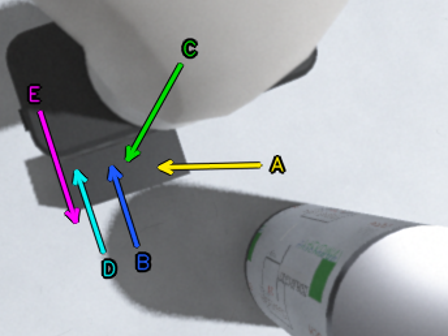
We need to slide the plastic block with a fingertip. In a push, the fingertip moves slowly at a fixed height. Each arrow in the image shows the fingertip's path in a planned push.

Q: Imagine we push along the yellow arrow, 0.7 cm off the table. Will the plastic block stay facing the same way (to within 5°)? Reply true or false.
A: true
